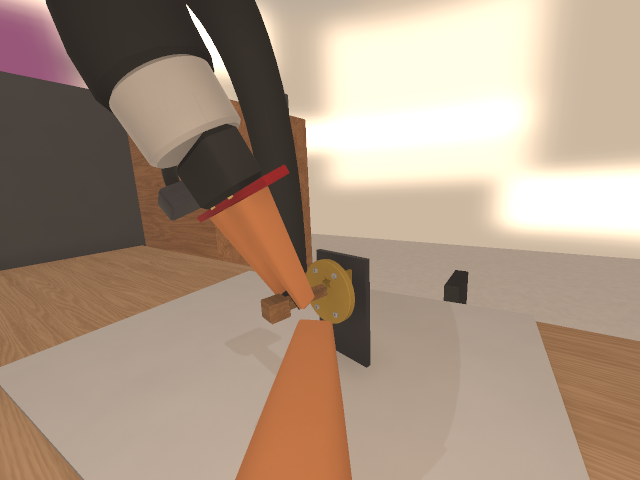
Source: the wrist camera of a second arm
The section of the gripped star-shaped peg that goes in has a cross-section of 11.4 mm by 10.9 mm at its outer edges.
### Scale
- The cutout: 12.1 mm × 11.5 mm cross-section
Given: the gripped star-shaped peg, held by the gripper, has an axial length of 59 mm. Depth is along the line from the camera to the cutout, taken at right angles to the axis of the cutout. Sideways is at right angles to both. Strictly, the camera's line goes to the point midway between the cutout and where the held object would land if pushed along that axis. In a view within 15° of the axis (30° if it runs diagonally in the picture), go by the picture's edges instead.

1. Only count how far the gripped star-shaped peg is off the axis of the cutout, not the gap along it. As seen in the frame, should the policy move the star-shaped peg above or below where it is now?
Above
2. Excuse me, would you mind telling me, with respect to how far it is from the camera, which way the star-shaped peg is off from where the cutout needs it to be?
Too far from the camera
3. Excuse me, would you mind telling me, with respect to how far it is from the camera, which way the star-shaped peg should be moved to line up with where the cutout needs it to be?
Nearer the camera
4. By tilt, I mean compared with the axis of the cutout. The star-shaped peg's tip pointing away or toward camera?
toward
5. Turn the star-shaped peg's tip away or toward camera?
away
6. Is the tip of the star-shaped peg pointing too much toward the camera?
Yes
